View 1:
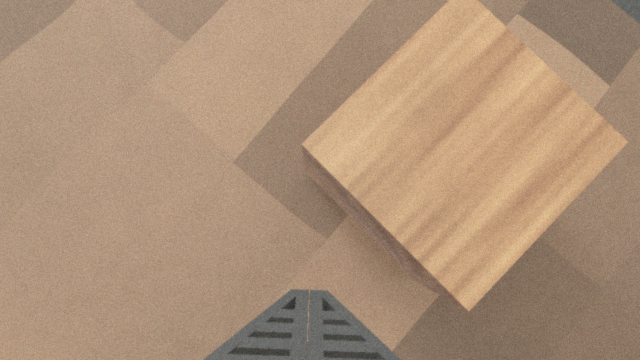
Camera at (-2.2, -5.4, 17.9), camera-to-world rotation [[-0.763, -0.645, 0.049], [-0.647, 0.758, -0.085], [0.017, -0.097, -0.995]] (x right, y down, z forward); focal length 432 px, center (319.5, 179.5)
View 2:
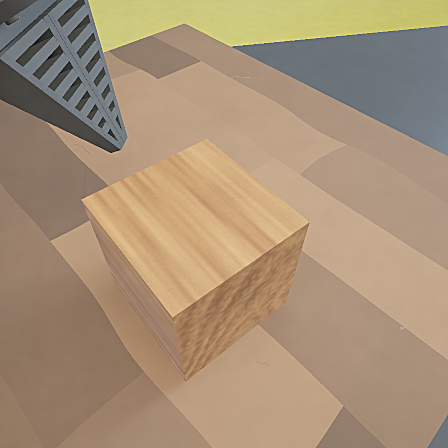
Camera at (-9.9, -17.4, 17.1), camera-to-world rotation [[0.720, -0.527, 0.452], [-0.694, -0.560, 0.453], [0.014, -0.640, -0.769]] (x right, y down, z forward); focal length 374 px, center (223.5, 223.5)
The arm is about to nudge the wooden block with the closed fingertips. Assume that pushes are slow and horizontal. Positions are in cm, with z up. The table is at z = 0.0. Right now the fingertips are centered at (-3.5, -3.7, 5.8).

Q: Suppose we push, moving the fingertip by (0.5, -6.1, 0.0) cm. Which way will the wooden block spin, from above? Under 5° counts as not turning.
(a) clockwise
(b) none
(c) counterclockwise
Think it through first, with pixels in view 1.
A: The push goes from (309, 299) to (433, 122).
In view 1, it goes mostly up.
The center of mass is at (433, 159). Projected to the push's height, it's at (458, 146).
The push's line passes left of the center of mass.
Pushing up, left of the center of mass, turns it clockwise.
Answer: a

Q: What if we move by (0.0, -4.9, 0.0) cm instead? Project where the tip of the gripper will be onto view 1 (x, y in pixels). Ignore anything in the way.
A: (422, 163)

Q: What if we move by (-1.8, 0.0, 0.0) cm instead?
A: (358, 342)

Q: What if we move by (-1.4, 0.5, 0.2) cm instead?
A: (337, 348)

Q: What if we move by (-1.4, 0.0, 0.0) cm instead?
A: (347, 332)
